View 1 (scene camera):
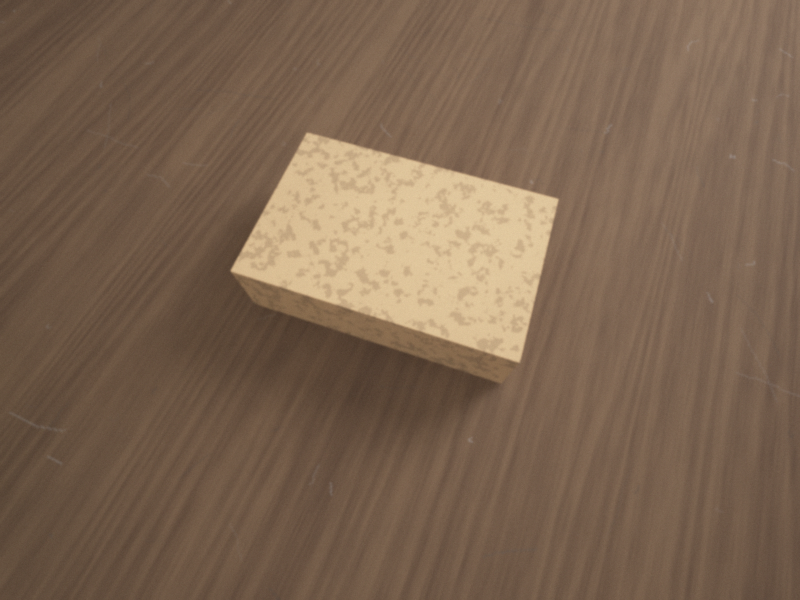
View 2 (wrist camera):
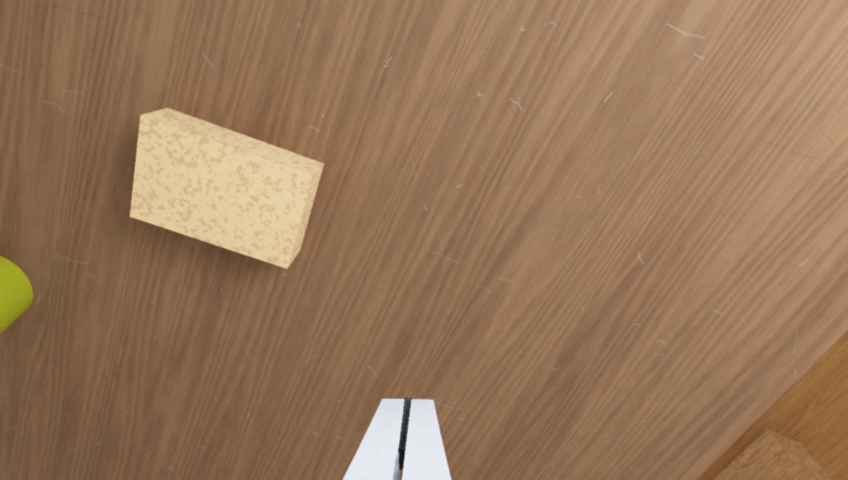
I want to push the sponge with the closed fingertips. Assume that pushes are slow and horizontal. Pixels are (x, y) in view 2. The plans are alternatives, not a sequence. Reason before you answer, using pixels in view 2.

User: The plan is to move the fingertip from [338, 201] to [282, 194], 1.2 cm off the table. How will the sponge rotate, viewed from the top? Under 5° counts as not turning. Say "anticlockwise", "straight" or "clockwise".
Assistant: Center of mass: [228, 189]
The line of the push goes through the center of mass.
That leaves almost no lever to turn it.
Answer: straight

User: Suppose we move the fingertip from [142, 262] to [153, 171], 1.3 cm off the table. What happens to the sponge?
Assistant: Center of mass: [228, 189]
Looking along the push, its line passes 5.1 cm left of the center of mass.
Pushing on the left turns it clockwise.
Answer: It slides, and turns clockwise by about 25° (seen from above).

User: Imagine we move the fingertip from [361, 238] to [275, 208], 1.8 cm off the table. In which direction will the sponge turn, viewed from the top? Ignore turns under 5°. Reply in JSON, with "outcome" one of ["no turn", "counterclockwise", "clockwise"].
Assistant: Center of mass: [228, 189]
Looking along the push, its line passes 0.1 cm left of the center of mass.
That leaves almost no lever to turn it.
Answer: {"outcome": "no turn"}

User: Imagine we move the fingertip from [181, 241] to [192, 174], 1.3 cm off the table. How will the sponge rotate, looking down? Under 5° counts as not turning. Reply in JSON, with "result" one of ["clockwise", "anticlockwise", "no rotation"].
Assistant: Center of mass: [228, 189]
Looking along the push, its line passes 2.6 cm left of the center of mass.
Pushing on the left turns it clockwise.
Answer: {"result": "clockwise"}

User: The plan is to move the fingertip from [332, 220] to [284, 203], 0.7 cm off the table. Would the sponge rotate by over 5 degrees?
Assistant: Center of mass: [228, 189]
The line of the push goes through the center of mass.
That leaves almost no lever to turn it.
Answer: No
